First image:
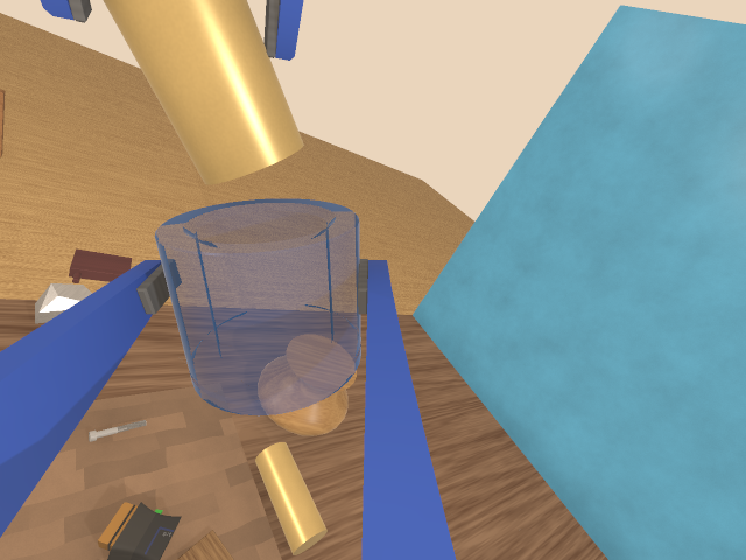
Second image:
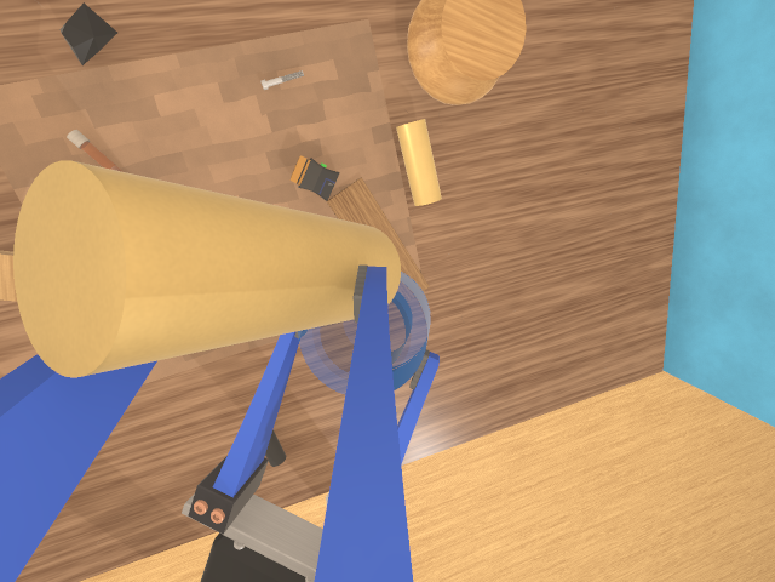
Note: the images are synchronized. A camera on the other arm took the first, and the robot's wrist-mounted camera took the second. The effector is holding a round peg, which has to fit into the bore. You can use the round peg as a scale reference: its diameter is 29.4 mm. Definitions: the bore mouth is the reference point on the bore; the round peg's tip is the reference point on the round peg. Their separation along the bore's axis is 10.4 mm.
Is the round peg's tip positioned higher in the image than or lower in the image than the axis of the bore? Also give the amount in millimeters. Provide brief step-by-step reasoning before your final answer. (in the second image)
Tip at (359, 271), bore at (360, 333)
Gap along the axis ≈ 10.4 mm
Pushed straight in, it lands at (365, 270)
Its miss has a component of 63.0 px toward the top of the picture
Scale that way ≈ 2.87 px/mm
Offset = 63.0 / 2.87 = 22.0 mm
So: higher, 22.0 mm
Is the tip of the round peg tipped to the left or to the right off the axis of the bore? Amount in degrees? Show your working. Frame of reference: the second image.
Tip at (359, 271)
50 mm back along its center line: (232, 270)
If it were straight, that would be at (303, 276)
The difference has a component of 76.8 px to the left
At about 4.82 px/mm, that's 76.8 / 4.82 = 15.9 mm
Its rear end leans asin(15.9 / 50) = 19° that way, so its tip points to the right
So: right, 19°
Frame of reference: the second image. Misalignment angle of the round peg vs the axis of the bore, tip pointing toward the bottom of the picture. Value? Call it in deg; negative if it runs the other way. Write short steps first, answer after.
Tip at (359, 271)
50 mm back along its center line: (232, 270)
If it were straight, that would be at (303, 276)
The difference has a component of 4.8 px toward the top of the picture
At about 5.1 px/mm, that's 4.8 / 5.1 = 0.9 mm
Its rear end leans asin(0.9 / 50) = 1° that way, so its tip points toward the bottom of the picture
So: 1
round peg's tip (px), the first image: (255, 163)
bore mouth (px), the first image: (263, 219)
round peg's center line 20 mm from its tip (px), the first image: (219, 86)
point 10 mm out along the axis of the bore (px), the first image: (257, 177)
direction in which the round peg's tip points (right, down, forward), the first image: [0.30, 0.82, 0.49]
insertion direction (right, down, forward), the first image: [0.00, 0.91, 0.42]
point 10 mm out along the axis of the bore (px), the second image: (354, 339)
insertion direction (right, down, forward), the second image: [0.14, -0.07, 0.99]
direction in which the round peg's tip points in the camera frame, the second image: [0.45, -0.04, 0.89]
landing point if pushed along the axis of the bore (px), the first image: (259, 200)
